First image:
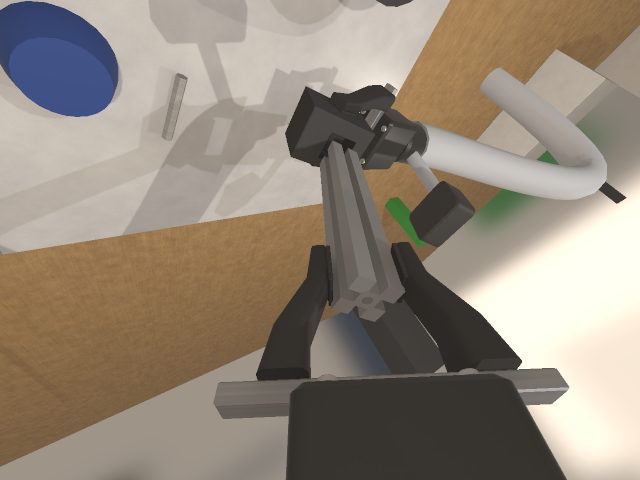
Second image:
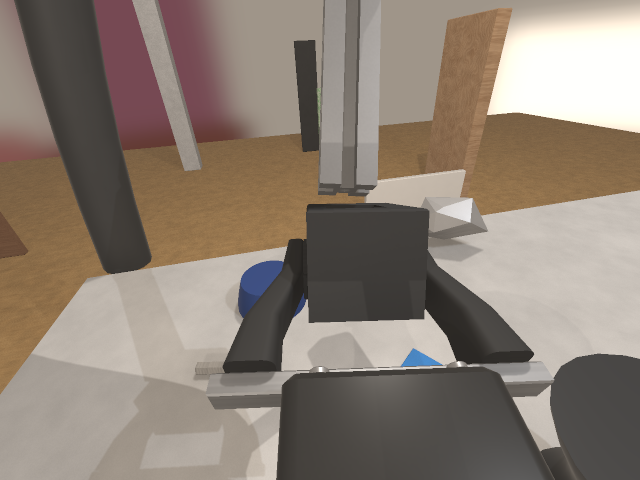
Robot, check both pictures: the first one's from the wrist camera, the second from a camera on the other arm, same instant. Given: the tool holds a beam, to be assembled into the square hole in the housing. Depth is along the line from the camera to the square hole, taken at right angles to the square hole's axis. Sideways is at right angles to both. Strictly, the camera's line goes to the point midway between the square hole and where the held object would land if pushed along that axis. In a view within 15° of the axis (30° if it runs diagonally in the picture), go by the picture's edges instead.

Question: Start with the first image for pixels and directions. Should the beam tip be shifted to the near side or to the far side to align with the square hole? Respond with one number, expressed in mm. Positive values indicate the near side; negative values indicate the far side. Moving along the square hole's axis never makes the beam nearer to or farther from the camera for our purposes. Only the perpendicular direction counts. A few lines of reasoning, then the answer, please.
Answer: The first image: tip at (338, 158), square hole at (337, 150)
The second image: tip at (345, 190), square hole at (352, 206)
Let g be the gap along the axis, d the offset away from the first image's camera, and s the offset to the right in the first image
s ≈ -1.9 mm
In the first image it looks 5.5 mm out along the axis: 0.54 g + 0.84 d + 0.01 s = 5.5
In the second image it looks 6.1 mm out along the axis: 1.0 g - 0.05 d - 0.03 s = 6.1
Solving: g = 6.2 mm, d = 2.6 mm
Answer: 2.6
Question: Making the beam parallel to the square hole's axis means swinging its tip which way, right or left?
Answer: Left
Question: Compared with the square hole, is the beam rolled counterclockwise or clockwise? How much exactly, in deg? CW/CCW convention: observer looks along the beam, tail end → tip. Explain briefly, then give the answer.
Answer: Across its tip, its midline runs from (325, 152) to (349, 164)
Matched to the square hole, that would run from (325, 152) to (349, 164)
So it's rolled about 0°
Answer: 0°
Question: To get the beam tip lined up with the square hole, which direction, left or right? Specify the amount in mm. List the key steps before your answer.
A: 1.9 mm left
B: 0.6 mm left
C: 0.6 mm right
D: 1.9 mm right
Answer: Tip at (338, 158), square hole at (337, 150)
Gap along the axis ≈ 6.1 mm
Pushed straight in, it lands at (336, 154)
Its miss has a component of 2.6 px left
Scale that way ≈ 1.37 px/mm
Offset = 2.6 / 1.37 = 1.9 mm
Answer: D
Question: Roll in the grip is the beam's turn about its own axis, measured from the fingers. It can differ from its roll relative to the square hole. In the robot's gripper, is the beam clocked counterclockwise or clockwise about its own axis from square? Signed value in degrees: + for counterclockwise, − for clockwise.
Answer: -28
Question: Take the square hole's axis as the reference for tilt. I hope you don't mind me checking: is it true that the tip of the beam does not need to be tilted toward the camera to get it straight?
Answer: No
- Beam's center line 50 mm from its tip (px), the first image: (345, 192)
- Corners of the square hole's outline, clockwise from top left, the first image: (331, 131), (356, 142), (341, 166), (317, 157)
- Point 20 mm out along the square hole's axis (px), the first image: (343, 164)
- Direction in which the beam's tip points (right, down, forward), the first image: [-0.03, -0.63, 0.78]
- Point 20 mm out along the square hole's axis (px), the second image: (352, 152)
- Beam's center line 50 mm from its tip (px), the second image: (348, 62)
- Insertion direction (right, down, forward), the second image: [0.02, 0.99, 0.17]
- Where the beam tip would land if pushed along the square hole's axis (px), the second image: (345, 206)
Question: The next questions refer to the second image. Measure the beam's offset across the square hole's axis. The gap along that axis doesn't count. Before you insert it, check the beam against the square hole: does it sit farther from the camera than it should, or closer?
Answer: Closer
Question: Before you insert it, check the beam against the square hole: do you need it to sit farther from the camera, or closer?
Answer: Farther
